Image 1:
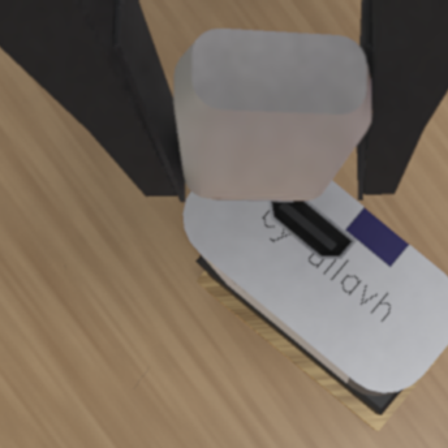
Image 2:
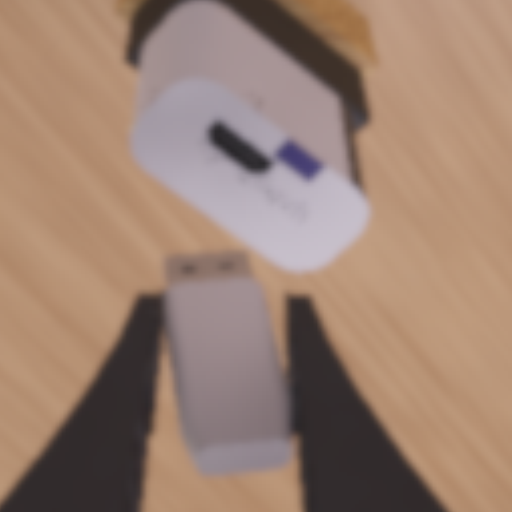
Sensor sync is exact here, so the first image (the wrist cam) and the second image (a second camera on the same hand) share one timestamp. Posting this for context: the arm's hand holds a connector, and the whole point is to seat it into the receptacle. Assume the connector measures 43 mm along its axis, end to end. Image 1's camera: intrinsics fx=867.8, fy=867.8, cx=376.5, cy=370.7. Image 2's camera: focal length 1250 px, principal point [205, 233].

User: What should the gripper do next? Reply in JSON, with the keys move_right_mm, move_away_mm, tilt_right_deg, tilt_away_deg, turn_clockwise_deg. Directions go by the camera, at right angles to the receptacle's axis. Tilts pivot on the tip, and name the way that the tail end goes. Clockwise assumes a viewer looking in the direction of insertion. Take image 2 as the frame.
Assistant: {"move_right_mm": 5.6, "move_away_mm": -2.0, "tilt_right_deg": -8, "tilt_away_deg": -4, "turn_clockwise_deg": 41}
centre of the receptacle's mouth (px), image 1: [307, 224]
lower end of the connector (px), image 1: [252, 183]
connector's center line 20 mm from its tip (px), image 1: [262, 144]
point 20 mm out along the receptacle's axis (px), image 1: [302, 194]
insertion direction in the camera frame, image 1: [-0.04, 0.05, 1.00]
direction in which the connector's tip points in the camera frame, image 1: [-0.19, -0.02, 0.98]
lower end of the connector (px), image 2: [204, 262]
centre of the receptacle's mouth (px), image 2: [238, 150]
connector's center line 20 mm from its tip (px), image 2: [221, 344]
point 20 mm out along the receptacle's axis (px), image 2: [238, 208]
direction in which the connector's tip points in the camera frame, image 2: [-0.13, -0.61, 0.78]
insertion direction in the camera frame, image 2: [0.02, -0.56, 0.83]
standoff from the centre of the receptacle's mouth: 33.2 mm
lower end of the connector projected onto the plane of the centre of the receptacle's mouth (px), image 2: [208, 159]
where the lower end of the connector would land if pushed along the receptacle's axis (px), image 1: [273, 236]
